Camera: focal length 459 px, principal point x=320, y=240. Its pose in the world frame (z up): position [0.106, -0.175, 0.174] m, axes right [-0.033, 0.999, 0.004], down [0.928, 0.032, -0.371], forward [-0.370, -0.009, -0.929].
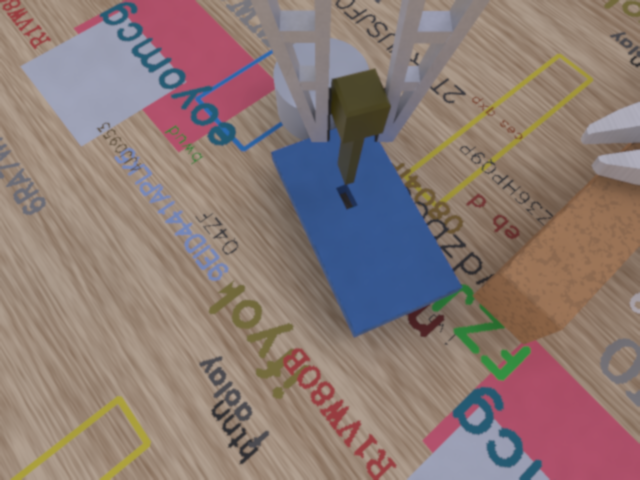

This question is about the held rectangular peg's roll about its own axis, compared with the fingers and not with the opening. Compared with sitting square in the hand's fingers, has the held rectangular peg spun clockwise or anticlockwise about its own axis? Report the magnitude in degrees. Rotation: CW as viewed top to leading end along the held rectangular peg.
18° anticlockwise
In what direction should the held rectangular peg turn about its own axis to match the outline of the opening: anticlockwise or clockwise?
anticlockwise
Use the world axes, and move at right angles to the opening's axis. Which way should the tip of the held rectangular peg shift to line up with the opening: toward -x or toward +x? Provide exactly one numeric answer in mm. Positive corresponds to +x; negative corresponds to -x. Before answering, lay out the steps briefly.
Move to the right ≈ 1.5 mm, along [0.09, 1.00, 0.00]
Move further from the camera ≈ -3.7 mm, along [-1.00, 0.09, 0.00]
x: 1.5 × 0.09 + -3.7 × -1.0 = 3.8 mm
Answer: 3.8
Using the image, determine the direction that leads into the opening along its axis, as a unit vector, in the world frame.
[0.00, 0.00, -1.00]
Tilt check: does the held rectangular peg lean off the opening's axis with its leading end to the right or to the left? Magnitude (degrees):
2° left
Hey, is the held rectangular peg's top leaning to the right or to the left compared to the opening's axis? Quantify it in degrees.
2° right
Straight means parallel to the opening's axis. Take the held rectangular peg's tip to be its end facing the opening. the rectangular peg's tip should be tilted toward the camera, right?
yes
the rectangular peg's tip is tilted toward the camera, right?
no
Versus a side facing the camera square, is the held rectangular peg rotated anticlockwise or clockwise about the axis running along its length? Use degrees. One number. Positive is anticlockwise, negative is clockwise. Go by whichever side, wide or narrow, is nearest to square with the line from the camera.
28
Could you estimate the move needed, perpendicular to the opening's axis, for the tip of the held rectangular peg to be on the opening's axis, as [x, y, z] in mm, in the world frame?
[3.8, 1.1, 0.0]
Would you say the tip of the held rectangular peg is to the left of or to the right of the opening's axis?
left
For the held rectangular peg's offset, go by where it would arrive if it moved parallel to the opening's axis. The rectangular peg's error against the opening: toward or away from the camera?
Away
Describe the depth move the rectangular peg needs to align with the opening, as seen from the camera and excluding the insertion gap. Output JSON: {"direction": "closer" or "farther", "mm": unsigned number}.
{"direction": "closer", "mm": 3.7}
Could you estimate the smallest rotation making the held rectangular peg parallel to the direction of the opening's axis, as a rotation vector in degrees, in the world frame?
[2, -4, 0]
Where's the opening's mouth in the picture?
x=346, y=196
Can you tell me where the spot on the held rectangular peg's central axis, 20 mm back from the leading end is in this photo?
x=350, y=145
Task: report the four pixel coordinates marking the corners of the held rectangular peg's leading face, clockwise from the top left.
x=337, y=163, x=346, y=161, x=354, y=182, x=344, y=185
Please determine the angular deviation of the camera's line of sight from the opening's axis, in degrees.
27
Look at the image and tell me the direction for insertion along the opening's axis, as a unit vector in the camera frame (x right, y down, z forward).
[0.00, 0.37, 0.93]
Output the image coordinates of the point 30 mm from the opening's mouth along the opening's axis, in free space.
x=352, y=154
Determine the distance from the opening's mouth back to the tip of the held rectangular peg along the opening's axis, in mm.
11.3
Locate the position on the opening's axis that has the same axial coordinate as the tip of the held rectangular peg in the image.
x=348, y=182
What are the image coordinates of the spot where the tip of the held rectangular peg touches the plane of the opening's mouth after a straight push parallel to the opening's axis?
x=343, y=187
